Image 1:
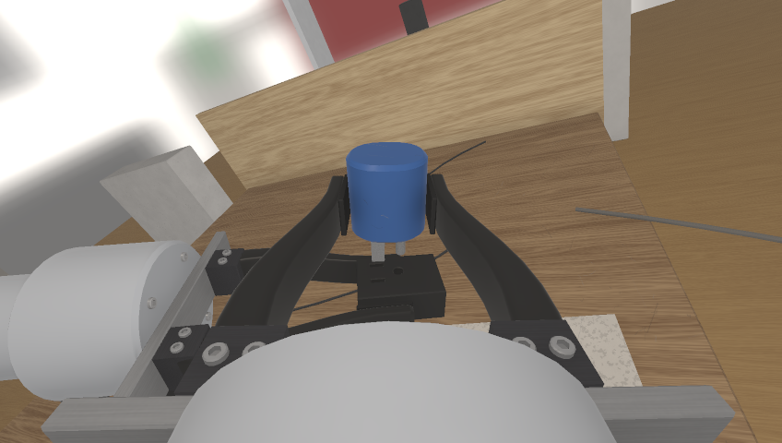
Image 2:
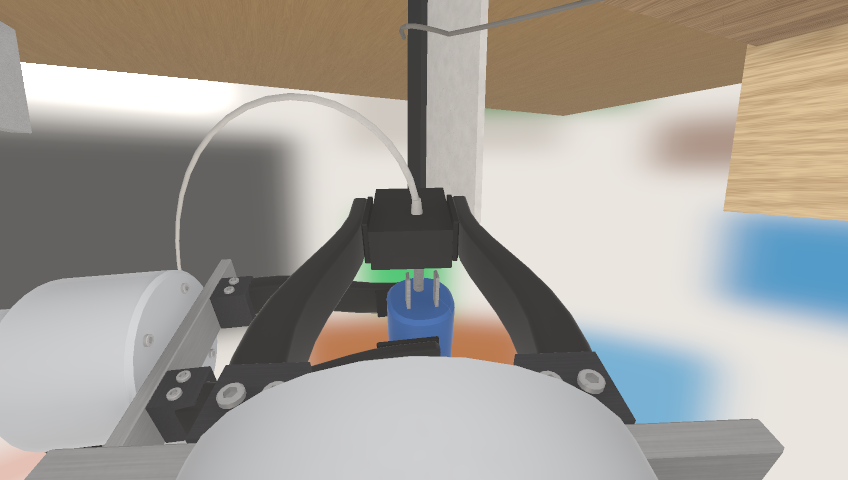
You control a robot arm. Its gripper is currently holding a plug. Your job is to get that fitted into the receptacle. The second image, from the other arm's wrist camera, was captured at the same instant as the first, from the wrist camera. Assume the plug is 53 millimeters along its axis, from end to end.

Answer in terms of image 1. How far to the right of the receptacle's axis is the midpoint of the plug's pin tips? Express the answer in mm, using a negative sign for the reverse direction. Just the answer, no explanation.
1

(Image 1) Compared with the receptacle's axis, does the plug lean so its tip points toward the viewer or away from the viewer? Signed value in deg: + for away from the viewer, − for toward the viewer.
1

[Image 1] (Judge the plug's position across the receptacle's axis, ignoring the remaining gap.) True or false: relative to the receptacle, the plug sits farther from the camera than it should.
True

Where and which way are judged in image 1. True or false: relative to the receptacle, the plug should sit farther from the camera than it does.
False

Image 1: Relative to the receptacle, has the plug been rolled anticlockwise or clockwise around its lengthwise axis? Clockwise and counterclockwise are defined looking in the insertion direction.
clockwise

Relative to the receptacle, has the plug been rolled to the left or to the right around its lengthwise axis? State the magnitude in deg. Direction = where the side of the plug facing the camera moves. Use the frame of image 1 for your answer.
6° left
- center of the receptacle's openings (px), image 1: [387, 271]
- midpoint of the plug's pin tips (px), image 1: [388, 253]
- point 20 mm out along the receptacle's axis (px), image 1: [386, 239]
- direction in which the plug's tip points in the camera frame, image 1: [0.01, 0.85, 0.53]
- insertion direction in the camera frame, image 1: [0.02, 0.86, 0.51]
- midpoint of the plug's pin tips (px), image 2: [420, 268]
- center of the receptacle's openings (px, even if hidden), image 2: [417, 249]
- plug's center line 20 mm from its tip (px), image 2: [420, 303]
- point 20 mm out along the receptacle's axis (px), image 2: [418, 286]
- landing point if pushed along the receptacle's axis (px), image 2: [420, 247]
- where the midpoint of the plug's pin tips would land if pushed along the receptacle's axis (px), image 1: [389, 269]
